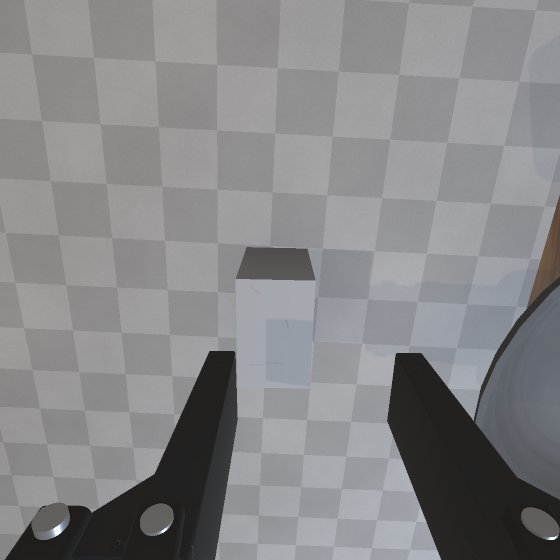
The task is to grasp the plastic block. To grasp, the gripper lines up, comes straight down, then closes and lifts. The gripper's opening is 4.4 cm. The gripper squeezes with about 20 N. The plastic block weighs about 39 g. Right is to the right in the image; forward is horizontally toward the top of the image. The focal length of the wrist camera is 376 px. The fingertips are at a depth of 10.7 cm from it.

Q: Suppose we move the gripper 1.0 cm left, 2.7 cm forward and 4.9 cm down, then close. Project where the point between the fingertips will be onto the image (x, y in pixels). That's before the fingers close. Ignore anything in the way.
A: (278, 250)

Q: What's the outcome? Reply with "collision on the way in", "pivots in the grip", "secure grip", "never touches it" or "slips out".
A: secure grip
